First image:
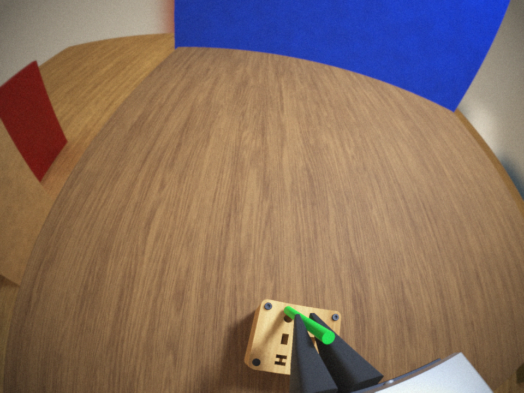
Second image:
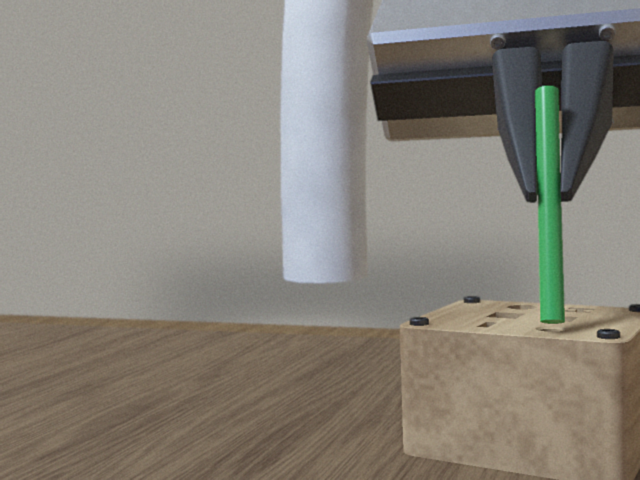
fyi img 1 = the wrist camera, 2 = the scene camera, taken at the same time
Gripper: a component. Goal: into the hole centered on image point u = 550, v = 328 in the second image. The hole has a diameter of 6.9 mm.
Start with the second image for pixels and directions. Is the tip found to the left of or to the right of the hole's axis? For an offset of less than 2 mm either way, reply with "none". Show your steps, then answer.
Tip at [552, 321], hole at [550, 328]
Gap along the axis ≈ 3.1 mm
Pushed straight in, it lands at [552, 332]
Its miss has a component of 1.9 px to the right
Scale that way ≈ 3.79 px/mm
Offset = 1.9 / 3.79 = 0.5 mm
Answer: none
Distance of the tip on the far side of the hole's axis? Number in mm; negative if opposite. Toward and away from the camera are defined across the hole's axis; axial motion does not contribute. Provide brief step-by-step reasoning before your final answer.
The second image: tip at [552, 321], hole at [550, 328]
The first image: tip at [287, 310], hole at [288, 318]
Let g be the gap along the axis, d the offset away from the second image's camera, and s the offset to the right in the second image
s ≈ 0.5 mm
In the second image it looks 1.9 mm out along the axis: 0.98 g + 0.19 d = 1.9
In the first image it looks -5.7 mm across the axis (down is positive): 0.92 d - 0.38 s = -5.7
Solving: g = 3.1 mm, d = -6.0 mm
Answer: -6.0
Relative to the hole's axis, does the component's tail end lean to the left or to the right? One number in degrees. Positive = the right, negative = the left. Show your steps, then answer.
Tip at [552, 321]
50 mm back along its center line: [548, 150]
If it were straight, that would be at [550, 135]
The difference has a component of 2.0 px to the left
At about 3.76 px/mm, that's 2.0 / 3.76 = 0.5 mm
Its tail end leans asin(0.5 / 50) = 1° that way, so its tip points to the right
Answer: -1
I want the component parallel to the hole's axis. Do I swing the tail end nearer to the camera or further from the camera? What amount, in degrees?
Nearer, 22 degrees
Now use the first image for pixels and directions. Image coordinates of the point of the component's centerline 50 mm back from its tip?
[313, 327]
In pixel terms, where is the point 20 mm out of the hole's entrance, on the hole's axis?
[295, 314]
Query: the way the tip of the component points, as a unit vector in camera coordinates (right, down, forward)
[-0.17, 0.27, 0.95]
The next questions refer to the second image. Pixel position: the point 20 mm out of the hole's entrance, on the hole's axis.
[549, 257]
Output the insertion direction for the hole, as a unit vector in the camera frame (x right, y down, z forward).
[0.04, 1.00, 0.08]
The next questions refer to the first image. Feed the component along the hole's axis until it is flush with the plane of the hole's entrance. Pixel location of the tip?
[286, 310]
